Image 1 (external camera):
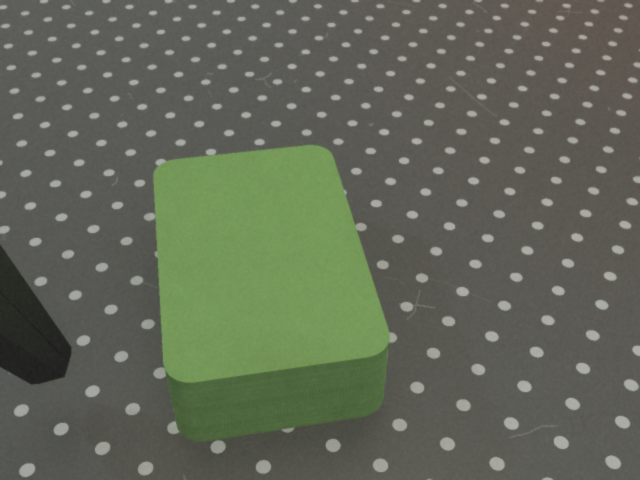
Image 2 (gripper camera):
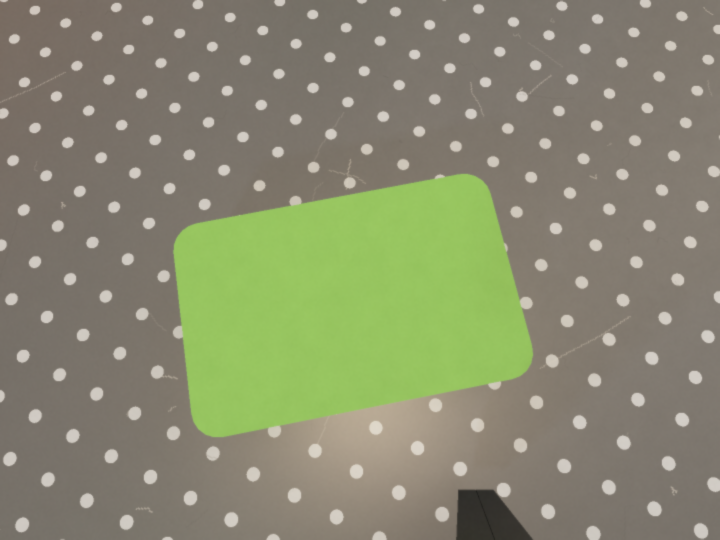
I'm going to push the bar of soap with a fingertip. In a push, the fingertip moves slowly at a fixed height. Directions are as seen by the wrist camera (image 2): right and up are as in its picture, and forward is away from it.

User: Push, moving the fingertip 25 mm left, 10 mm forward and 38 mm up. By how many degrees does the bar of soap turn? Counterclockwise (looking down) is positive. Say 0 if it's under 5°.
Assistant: 0
